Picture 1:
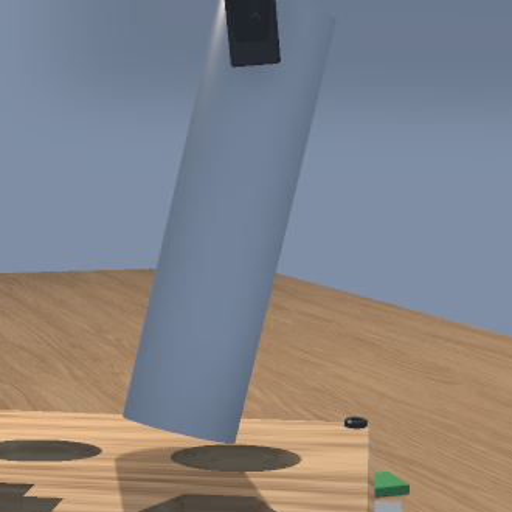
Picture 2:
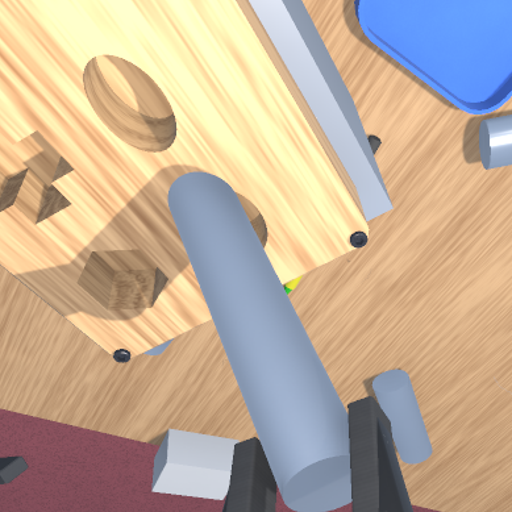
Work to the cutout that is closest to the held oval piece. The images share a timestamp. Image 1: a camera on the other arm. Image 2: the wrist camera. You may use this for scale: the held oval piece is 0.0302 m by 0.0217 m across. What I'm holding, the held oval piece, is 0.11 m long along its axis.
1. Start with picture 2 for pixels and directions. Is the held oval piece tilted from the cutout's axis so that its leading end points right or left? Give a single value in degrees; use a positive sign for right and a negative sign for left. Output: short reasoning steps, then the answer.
Leading end at x=205, y=205
50 mm back along its center line: x=251, y=308
If it were straight, that would be at x=203, y=304
The difference has a component of 48.3 px right
At about 3.57 px/mm, that's 48.3 / 3.57 = 13.5 mm
Its back end leans asin(13.5 / 50) = 16° that way, so its leading end points left
=> -16
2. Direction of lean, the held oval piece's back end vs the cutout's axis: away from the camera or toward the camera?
Away
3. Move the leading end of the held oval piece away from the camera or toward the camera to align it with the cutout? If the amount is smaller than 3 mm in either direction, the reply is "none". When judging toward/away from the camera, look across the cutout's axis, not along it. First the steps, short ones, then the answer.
Picture 2: leading end at x=205, y=205, cutout at x=228, y=226
Picture 1: leading end at x=178, y=429, cutout at x=236, y=457
Let g be the gap along the axis, d the offset away from picture 2's camera, and s the offset to the right in picture 2
s ≈ -7.7 mm
In picture 2 it looks -7.0 mm out along the axis: 0.57 g + 0.82 d + 0.02 s = -7.0
In picture 1 it looks 7.3 mm out along the axis: 0.96 g - 0.18 d + 0.21 s = 7.3
Solving: g = 6.8 mm, d = -13.1 mm
=> Away
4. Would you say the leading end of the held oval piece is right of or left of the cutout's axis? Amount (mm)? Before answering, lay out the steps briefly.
Leading end at x=205, y=205, cutout at x=228, y=226
Gap along the axis ≈ 6.8 mm
Pushed straight in, it lands at x=205, y=194
Its miss has a component of 22.4 px left
Scale that way ≈ 2.89 px/mm
Offset = 22.4 / 2.89 = 7.8 mm
=> Left, 7.8 mm
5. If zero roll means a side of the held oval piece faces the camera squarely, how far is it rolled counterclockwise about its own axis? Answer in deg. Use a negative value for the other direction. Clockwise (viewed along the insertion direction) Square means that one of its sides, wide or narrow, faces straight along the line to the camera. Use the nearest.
15
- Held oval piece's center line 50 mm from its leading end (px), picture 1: x=223, y=241
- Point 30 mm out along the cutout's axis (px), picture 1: x=236, y=344
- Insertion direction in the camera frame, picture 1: [-0.02, 0.96, 0.28]
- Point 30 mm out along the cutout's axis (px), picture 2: x=229, y=279
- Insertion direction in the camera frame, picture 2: [-0.16, -0.67, 0.72]
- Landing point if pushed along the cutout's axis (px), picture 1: x=179, y=454
